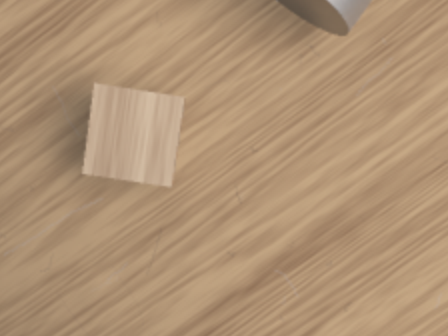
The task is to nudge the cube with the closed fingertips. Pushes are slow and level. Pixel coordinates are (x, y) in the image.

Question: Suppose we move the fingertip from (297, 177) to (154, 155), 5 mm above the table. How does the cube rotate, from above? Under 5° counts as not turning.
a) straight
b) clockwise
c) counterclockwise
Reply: b

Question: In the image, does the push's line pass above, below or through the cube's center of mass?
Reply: Below it

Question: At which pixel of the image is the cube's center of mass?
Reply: (136, 136)
